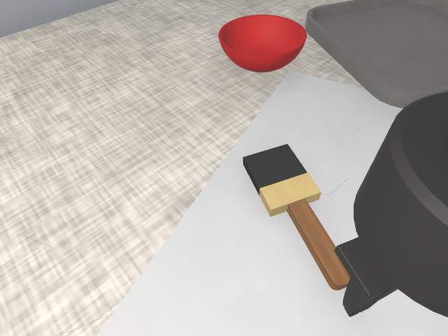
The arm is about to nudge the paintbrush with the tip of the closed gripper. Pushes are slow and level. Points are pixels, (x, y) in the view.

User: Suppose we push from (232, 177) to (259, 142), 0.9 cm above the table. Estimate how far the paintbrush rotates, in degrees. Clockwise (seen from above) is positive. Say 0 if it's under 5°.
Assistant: 16
